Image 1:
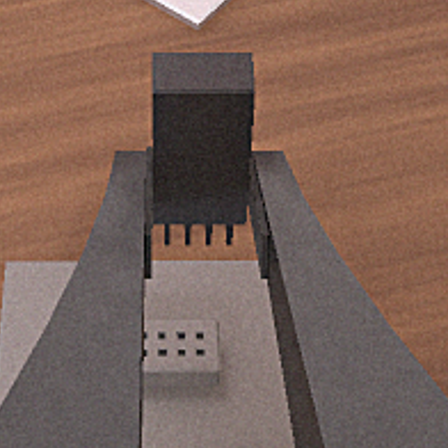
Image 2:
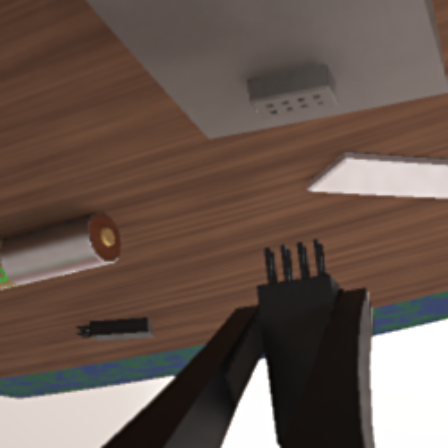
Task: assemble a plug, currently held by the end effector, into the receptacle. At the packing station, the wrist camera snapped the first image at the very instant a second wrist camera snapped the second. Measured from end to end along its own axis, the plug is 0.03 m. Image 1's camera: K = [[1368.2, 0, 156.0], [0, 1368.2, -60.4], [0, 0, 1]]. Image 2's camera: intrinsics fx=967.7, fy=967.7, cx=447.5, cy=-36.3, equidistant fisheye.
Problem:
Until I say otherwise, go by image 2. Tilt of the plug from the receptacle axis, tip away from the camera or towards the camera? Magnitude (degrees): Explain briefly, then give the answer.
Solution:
If it were straight, the plug would be seen about 74° from end-on
It's seen about 74° from end-on
Its rear end leans 74 - 74 = 0°
Answer: 0°
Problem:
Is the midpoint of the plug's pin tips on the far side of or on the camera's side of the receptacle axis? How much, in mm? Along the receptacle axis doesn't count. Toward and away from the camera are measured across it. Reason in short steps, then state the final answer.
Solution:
Image 2: tip at (293, 246), receptacle at (294, 105)
Image 1: tip at (197, 235), receptacle at (172, 343)
Let g be the gap along the axis, d the offset away from image 2's camera, and s the offset to the right in image 2
s ≈ -2.7 mm
In image 2 it looks 21.2 mm out along the axis: 0.91 g + 0.42 d = 21.2
In image 1 it looks 13.0 mm out along the axis: 0.53 g + 0.83 d + 0.16 s = 13.0
Solving: g = 22.4 mm, d = 1.9 mm
Answer: 1.9 mm to the far side
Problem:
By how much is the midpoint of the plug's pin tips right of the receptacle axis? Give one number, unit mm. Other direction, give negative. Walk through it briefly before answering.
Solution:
Tip at (293, 246), receptacle at (294, 105)
Gap along the axis ≈ 22.5 mm
Pushed straight in, it lands at (278, 111)
Its miss has a component of 17.0 px left
Scale that way ≈ 6.28 px/mm
Offset = 17.0 / 6.28 = 2.7 mm
Answer: -2.7
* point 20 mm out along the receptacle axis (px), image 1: (173, 255)
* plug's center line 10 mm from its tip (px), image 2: (301, 310)
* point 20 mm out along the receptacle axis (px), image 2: (309, 225)
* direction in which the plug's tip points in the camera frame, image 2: [-0.17, -0.83, 0.52]
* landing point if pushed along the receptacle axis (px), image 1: (194, 335)
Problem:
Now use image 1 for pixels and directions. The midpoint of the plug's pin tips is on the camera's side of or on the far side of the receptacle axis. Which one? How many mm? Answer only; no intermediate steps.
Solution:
1.4 mm to the far side
